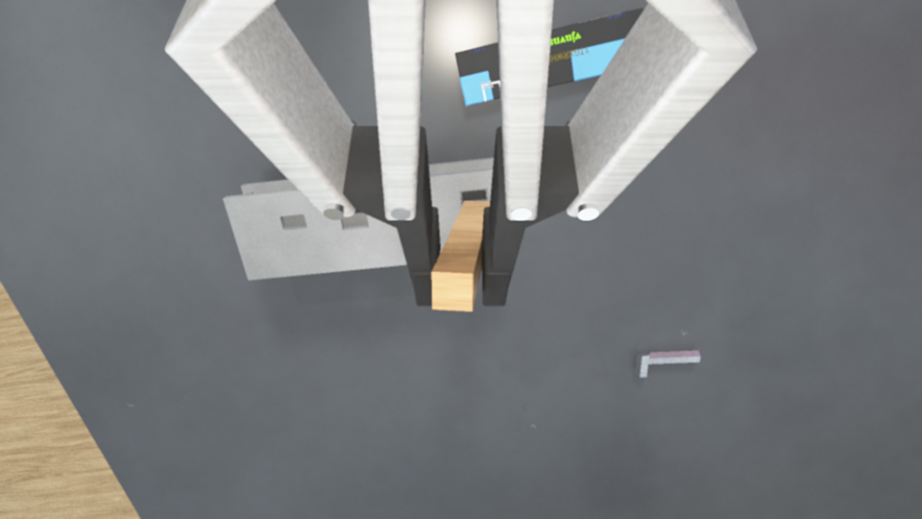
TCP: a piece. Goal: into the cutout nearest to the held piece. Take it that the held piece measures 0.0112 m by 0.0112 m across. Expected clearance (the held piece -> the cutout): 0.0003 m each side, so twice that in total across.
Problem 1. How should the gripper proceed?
Tilt the piece's rear end 6° right and 5° farther from the camera, pivoting on its leading end. Turn it 6° counterclockwise, as seen from its rear end. Shift the piece 0.9 mm left. Then push it straight in.
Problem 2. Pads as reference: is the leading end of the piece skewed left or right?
right
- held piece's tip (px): [477, 213]
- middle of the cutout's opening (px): [474, 203]
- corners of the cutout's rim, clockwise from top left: [460, 192], [486, 189], [488, 214], [463, 217]
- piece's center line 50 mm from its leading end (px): [465, 251]
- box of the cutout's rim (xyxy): [460, 189, 488, 217]
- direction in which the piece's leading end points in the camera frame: [0.11, -0.34, 0.93]
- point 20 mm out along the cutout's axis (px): [475, 218]
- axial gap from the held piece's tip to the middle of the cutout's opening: 14.1 mm
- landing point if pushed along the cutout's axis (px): [476, 203]
